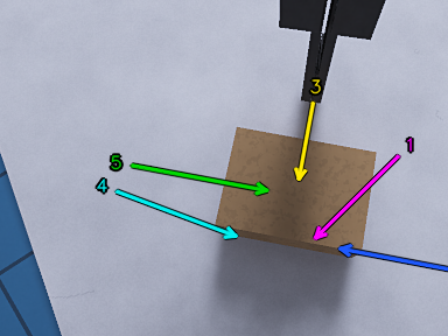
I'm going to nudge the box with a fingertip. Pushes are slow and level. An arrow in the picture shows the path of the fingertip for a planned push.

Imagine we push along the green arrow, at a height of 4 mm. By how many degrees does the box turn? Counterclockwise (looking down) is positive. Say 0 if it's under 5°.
0
